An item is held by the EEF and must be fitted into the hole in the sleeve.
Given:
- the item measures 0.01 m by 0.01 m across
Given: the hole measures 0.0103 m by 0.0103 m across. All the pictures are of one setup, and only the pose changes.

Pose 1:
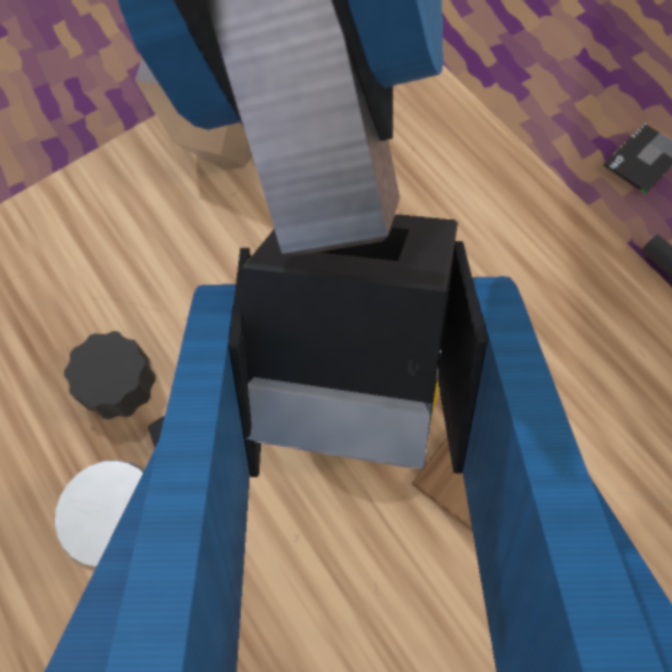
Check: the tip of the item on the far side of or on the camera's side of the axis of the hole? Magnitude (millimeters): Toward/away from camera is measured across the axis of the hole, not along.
camera's side, 11.7 mm
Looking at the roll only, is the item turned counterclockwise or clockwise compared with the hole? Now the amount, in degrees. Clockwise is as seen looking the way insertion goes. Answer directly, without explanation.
counterclockwise, 1°
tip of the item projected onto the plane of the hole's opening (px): (342, 280)
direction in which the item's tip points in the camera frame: [0.26, 0.85, 0.46]
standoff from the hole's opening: 5.2 mm

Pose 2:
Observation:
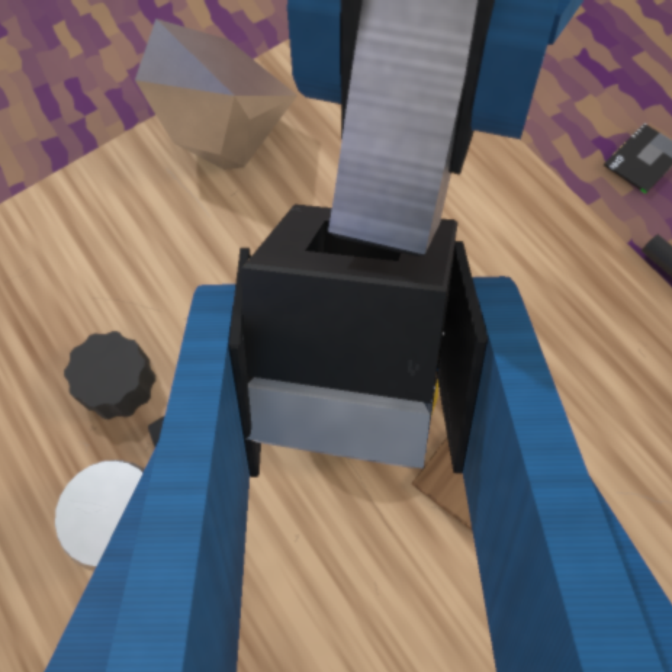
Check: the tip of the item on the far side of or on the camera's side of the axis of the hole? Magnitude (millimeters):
camera's side, 4.4 mm
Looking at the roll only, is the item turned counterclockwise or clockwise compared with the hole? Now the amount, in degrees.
clockwise, 4°
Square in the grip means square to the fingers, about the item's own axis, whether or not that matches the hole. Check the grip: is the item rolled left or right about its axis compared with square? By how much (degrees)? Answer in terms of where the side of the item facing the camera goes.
0°
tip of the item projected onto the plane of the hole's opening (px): (383, 255)
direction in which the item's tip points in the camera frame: [-0.12, 0.85, 0.51]
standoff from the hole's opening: 2.6 mm
